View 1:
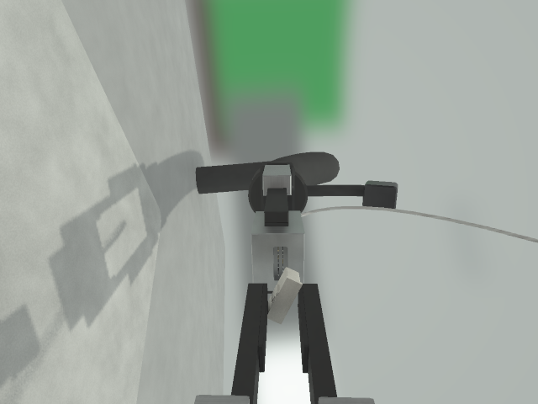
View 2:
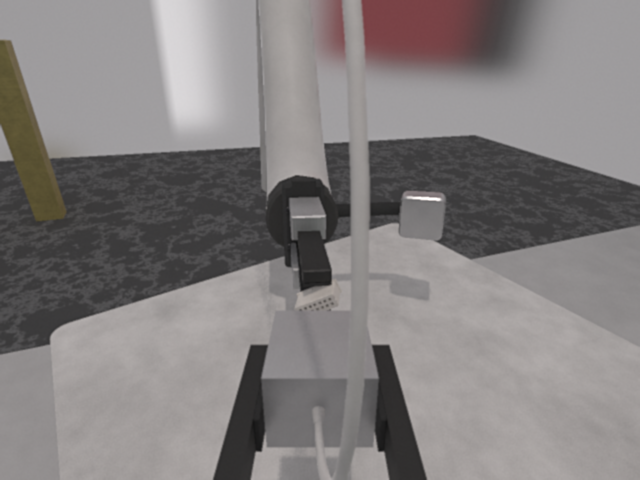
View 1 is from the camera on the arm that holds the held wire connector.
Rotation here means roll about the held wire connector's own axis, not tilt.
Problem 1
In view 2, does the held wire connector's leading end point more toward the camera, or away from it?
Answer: toward

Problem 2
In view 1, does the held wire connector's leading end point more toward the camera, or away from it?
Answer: away

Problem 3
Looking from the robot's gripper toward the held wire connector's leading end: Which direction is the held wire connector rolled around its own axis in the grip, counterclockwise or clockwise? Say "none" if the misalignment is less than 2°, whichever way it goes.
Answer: clockwise

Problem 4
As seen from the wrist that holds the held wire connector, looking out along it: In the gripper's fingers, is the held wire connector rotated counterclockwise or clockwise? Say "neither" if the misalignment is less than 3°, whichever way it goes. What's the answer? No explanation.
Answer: clockwise

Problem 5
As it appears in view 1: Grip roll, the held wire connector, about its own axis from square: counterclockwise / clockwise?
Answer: clockwise
